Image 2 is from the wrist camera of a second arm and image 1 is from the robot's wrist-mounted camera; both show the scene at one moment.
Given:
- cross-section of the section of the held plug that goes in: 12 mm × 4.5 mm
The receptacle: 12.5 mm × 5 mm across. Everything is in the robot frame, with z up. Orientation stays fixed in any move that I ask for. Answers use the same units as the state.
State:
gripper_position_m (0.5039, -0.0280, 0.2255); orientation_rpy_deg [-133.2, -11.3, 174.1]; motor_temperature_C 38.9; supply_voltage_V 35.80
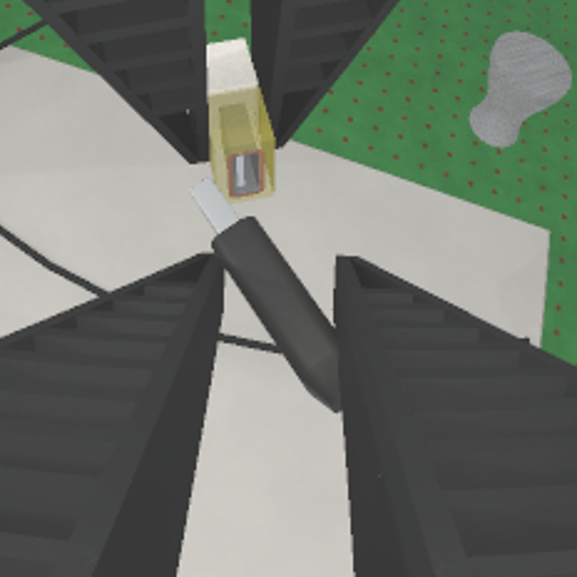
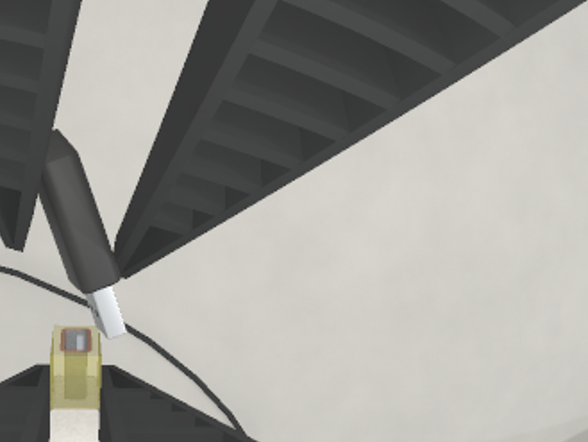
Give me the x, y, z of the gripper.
(0.5039, -0.0280, 0.2255)
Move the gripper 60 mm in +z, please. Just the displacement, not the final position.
(0.0000, 0.0000, 0.0600)
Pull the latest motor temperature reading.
38.9 C
